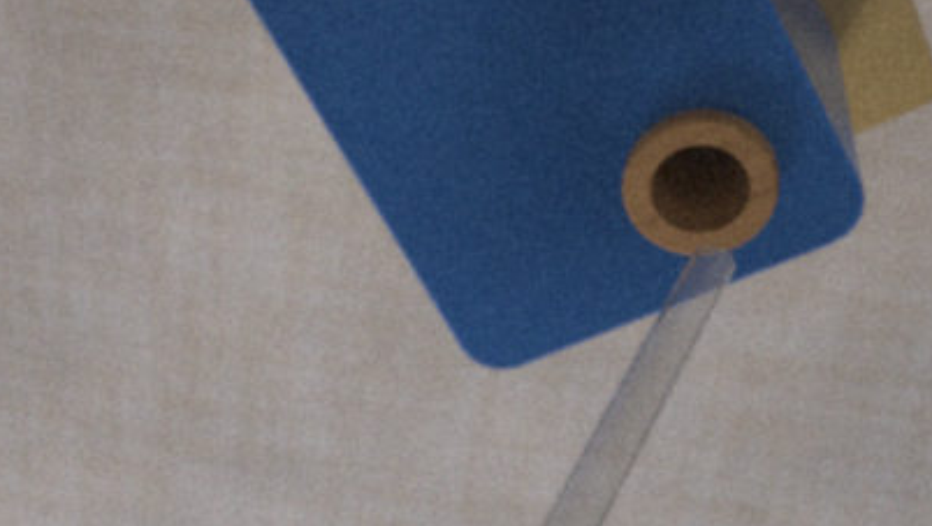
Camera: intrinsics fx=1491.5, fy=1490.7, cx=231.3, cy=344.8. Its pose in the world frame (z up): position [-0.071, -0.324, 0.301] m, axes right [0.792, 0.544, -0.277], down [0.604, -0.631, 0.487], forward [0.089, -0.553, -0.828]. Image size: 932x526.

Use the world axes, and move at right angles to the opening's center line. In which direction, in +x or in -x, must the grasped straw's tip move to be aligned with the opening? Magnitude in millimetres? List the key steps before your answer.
Move right ≈ -1.6 mm, along [0.75, 0.66, 0.00]
Move away from the camera ≈ -3.3 mm, along [0.66, -0.75, 0.00]
x: -1.6 × 0.75 + -3.3 × 0.66 = -3.4 mm
Answer: -x, 3.4 mm
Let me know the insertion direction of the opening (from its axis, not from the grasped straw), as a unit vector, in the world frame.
[0.00, 0.00, -1.00]
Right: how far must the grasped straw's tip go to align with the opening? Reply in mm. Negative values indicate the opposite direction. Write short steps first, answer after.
Tip at (712, 263), opening at (699, 189)
Gap along the axis ≈ 11.3 mm
Pushed straight in, it lands at (713, 217)
Its miss has a component of 15.0 px right
Scale that way ≈ 9.64 px/mm
Offset = 15.0 / 9.64 = 1.6 mm
Answer: -1.6
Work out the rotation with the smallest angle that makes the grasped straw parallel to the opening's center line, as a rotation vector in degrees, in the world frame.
[-13, 7, 0]
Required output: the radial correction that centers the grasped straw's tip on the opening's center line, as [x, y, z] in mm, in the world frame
[-3.4, 1.4, 0.0]
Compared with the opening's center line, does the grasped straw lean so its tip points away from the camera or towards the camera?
towards
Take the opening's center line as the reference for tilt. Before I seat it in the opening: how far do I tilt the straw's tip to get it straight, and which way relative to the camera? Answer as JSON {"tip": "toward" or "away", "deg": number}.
{"tip": "away", "deg": 5}
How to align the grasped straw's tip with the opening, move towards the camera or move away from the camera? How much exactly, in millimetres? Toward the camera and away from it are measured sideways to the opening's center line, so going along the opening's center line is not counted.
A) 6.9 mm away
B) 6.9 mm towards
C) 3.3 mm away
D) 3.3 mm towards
D
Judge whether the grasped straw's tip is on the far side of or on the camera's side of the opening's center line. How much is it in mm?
far side, 3.3 mm
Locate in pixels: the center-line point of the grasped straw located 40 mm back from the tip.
(584, 501)
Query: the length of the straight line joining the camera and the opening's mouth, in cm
17.0 cm
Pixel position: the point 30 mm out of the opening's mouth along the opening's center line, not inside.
(693, 320)
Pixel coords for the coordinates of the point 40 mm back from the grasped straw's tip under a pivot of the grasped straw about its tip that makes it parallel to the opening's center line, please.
(707, 481)
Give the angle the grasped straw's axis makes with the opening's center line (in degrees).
15 deg
